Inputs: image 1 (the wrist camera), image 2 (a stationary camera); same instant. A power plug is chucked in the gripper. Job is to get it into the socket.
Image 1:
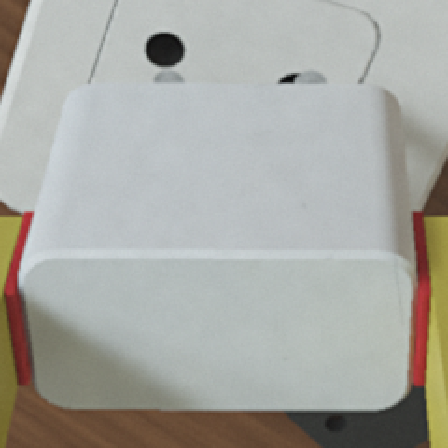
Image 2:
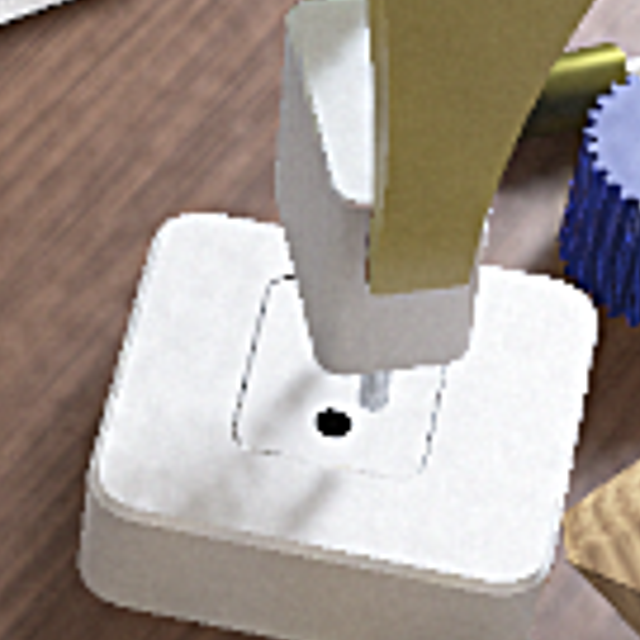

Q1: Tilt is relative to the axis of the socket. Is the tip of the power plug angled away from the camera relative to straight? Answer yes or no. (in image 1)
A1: no
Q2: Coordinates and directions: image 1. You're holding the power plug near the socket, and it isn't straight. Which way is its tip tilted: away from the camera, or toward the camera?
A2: toward
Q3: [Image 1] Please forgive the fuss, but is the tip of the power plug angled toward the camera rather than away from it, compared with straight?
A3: Yes
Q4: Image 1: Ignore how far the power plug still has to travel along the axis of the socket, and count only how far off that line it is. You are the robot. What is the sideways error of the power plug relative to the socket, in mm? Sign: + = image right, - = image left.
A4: +1.3 mm
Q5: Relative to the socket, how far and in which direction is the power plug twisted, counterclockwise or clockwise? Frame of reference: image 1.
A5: It's twisted 20° counterclockwise.
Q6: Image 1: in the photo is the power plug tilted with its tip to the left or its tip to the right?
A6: right
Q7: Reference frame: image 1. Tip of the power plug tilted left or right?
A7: Right
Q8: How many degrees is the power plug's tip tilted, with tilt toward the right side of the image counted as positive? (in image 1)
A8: 2°
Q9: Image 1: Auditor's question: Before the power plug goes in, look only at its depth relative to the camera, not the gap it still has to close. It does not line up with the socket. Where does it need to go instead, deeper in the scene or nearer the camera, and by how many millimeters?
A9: Deeper in the scene, 1.4 mm
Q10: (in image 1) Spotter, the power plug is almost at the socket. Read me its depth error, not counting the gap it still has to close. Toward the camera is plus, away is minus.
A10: +1.4 mm
